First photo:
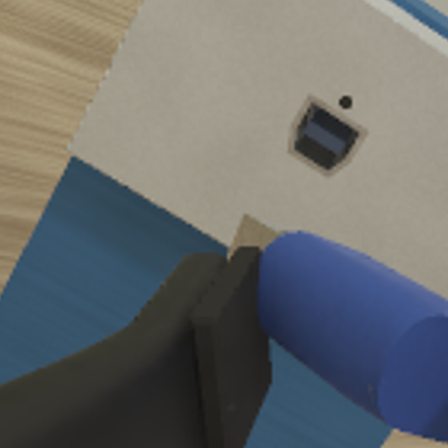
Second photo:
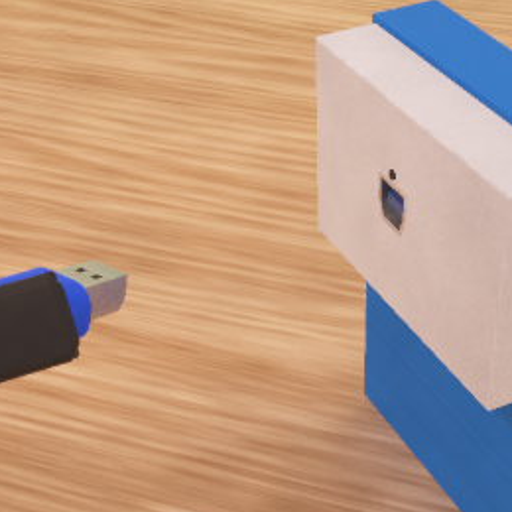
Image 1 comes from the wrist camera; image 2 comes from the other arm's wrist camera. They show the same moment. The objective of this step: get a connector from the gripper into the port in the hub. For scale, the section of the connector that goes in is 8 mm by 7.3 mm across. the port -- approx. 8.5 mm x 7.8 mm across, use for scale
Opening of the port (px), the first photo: (323, 139)
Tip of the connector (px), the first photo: (263, 257)
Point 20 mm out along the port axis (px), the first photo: (303, 171)
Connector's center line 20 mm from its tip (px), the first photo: (355, 318)
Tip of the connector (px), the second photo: (109, 286)
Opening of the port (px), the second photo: (392, 205)
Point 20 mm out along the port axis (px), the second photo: (297, 232)
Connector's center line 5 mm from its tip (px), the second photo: (89, 292)
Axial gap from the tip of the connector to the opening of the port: 56.9 mm
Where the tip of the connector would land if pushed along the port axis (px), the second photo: (395, 204)
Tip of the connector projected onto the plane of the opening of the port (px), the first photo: (333, 138)
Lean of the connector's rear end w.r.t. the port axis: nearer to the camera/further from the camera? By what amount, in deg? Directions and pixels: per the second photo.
Nearer, 34°
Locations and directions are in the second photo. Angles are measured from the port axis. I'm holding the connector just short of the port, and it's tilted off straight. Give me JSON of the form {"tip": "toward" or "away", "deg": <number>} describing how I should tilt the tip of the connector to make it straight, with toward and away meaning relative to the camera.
{"tip": "toward", "deg": 34}
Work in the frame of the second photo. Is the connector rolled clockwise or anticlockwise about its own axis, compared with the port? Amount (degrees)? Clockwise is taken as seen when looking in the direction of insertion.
Anticlockwise, 4°
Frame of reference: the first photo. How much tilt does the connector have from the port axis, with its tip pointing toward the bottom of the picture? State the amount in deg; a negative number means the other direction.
0
